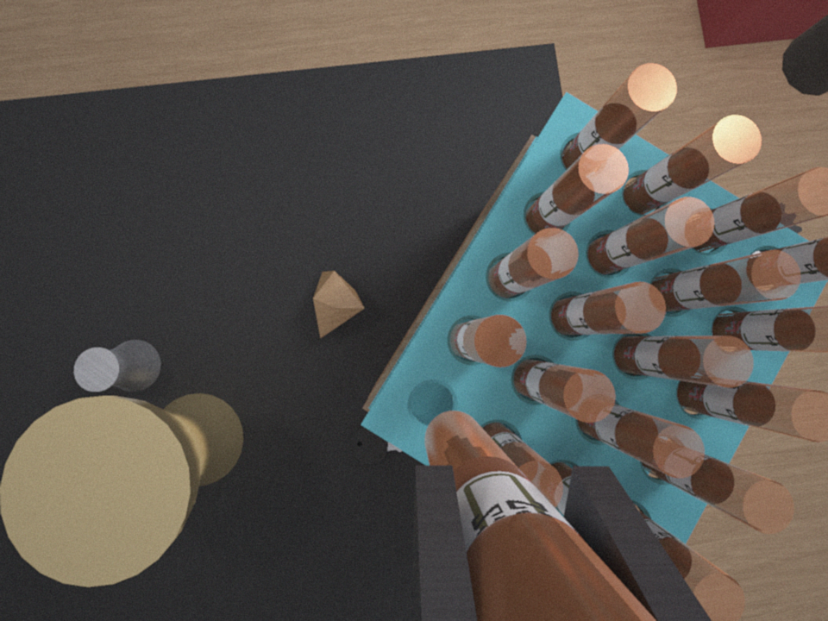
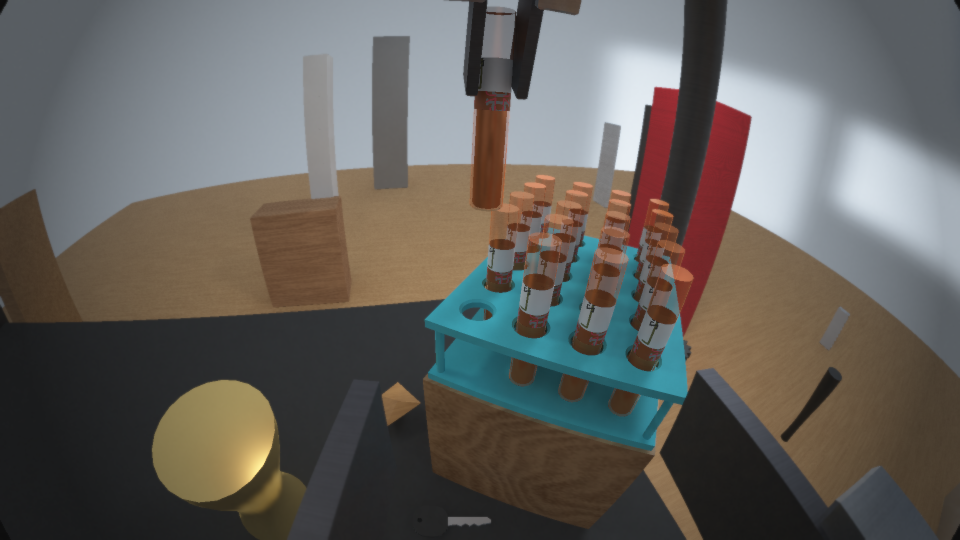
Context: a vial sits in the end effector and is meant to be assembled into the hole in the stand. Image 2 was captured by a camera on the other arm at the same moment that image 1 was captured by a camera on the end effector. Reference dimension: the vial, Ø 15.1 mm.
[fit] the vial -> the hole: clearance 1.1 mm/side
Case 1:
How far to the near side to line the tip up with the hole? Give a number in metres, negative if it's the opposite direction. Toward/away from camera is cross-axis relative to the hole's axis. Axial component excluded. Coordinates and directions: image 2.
0.0001

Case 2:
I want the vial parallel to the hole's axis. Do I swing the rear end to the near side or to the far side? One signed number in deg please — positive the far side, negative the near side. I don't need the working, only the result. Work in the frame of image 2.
0

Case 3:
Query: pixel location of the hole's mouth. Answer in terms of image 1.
(432, 405)

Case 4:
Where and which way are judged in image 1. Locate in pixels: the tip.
(453, 439)

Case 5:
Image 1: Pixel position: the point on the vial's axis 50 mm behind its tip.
(496, 521)

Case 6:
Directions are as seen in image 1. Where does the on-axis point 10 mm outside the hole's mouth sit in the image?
(434, 409)

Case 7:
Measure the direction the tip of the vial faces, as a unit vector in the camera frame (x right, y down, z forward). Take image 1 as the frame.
[-0.03, 0.06, 1.00]

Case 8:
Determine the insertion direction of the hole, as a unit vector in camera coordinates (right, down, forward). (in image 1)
[-0.03, 0.07, 1.00]

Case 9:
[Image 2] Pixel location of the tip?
(485, 206)

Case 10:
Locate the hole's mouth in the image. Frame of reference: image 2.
(477, 309)

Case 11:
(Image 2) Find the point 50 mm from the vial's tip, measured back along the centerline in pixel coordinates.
(492, 95)

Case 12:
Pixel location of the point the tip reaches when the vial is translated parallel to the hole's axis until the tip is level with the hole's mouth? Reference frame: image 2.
(479, 309)

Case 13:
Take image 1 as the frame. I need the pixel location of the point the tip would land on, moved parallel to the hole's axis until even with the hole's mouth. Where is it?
(435, 405)

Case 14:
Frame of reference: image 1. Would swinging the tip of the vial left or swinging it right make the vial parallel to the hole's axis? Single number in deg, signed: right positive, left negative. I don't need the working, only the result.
0
